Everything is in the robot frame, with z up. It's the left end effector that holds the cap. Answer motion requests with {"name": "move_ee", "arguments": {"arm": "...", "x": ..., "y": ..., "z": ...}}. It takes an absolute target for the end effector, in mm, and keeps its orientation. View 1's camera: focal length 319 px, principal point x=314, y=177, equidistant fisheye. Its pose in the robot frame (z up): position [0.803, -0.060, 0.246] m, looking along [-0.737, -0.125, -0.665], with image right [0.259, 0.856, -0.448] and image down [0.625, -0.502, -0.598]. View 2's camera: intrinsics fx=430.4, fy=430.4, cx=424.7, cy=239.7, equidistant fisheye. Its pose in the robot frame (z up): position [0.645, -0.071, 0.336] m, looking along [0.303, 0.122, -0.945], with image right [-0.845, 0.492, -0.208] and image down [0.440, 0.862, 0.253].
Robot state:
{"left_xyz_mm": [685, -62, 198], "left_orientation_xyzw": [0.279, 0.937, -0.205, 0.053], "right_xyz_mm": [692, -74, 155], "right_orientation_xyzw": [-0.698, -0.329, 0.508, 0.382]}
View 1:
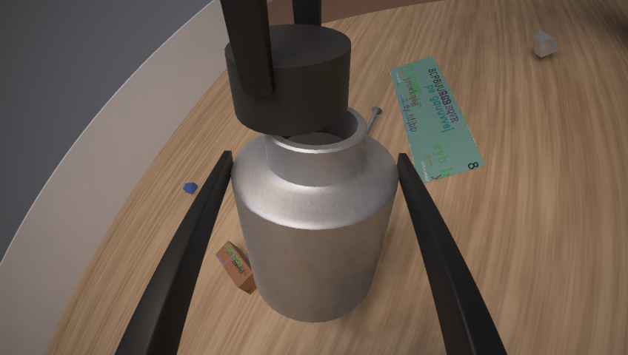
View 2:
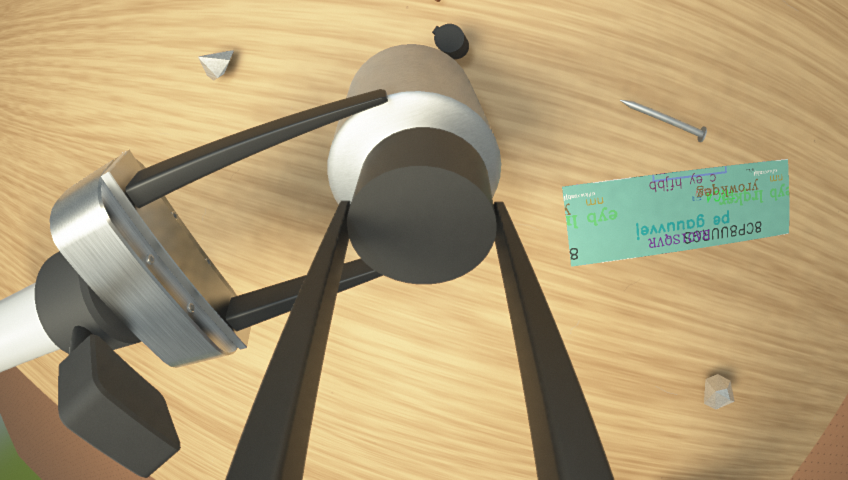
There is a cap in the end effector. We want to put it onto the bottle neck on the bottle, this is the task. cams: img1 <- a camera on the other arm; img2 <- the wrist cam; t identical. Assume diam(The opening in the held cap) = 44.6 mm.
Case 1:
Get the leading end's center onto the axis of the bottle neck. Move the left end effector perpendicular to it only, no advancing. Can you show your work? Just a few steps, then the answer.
Now at [685, -62, 198]
Move by [9, 7, -4]
x: 685 + 9 = 694
y: -62 + 7 = -55
z: 198 - 4 = 194
Final answer: {"name": "move_ee", "arguments": {"arm": "left", "x": 694, "y": -55, "z": 194}}
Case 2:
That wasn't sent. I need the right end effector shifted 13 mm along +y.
{"name": "move_ee", "arguments": {"arm": "right", "x": 692, "y": -61, "z": 155}}
